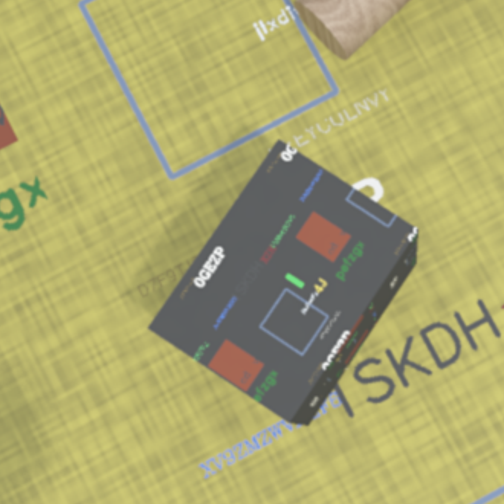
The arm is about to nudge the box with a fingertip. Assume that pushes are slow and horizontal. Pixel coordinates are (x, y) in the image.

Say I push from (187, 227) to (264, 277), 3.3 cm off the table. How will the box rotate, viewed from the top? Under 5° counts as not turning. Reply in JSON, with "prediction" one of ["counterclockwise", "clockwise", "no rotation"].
{"prediction": "no rotation"}

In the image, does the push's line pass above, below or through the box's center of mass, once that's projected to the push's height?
Through it

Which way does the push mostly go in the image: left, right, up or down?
right
